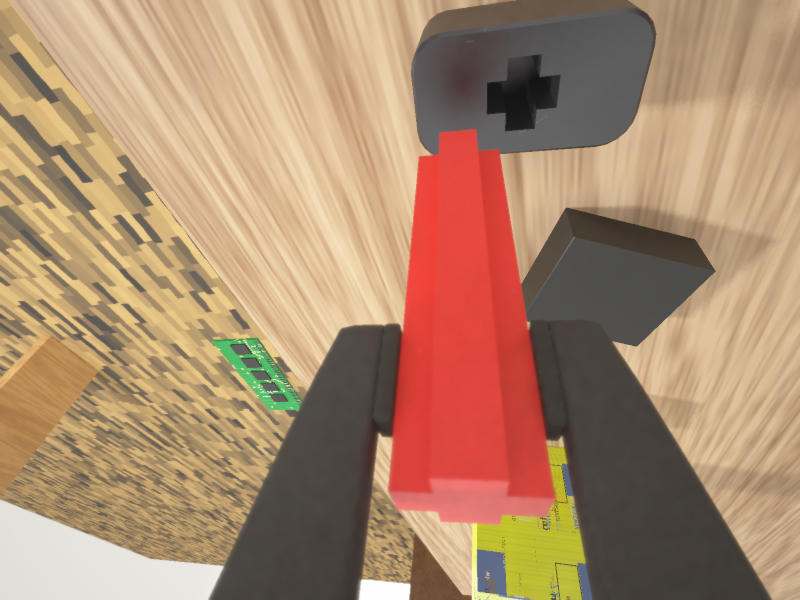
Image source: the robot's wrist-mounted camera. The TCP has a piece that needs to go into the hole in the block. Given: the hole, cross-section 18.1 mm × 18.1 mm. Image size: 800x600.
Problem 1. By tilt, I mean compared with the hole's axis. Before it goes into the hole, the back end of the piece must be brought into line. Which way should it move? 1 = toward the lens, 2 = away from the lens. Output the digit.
1

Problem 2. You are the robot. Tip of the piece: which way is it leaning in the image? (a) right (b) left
b

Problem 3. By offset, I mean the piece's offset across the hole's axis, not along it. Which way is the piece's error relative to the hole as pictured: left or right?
Left

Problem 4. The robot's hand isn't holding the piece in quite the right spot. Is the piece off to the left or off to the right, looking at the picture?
It's off to the left.

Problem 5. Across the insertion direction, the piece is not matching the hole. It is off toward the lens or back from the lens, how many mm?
Back from the lens, 3.7 mm.
